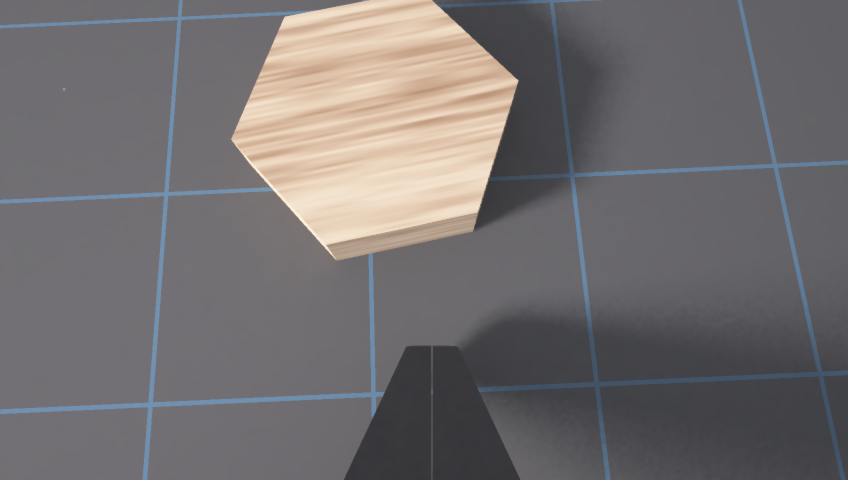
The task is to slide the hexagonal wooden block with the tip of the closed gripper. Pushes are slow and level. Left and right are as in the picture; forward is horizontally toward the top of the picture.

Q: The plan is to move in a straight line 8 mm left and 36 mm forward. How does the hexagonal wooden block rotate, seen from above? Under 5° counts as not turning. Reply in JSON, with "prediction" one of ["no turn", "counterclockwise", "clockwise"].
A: {"prediction": "no turn"}
